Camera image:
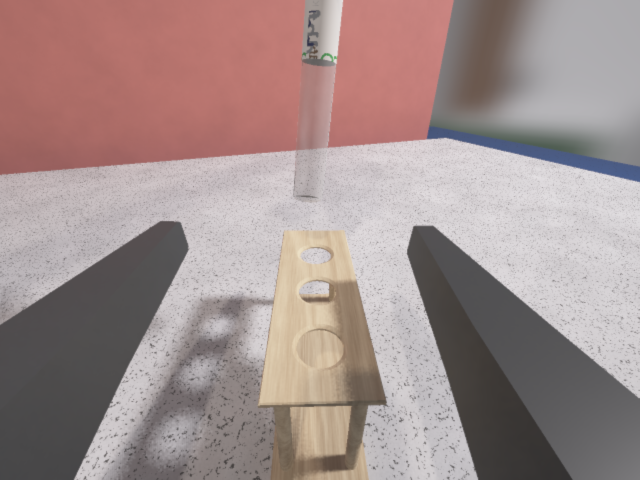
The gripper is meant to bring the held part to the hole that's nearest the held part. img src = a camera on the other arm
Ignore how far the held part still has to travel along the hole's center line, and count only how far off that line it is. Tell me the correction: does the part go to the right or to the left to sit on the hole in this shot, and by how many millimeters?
To the right, 3.9 millimeters
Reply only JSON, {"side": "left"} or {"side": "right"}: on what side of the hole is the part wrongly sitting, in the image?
{"side": "left"}
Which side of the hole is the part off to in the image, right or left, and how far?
Left, 3.9 mm
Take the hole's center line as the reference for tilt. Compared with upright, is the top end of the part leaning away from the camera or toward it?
away
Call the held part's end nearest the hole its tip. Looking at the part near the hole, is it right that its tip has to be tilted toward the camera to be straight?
No
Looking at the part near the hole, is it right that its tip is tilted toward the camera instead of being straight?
Yes
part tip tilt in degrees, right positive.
-4.8
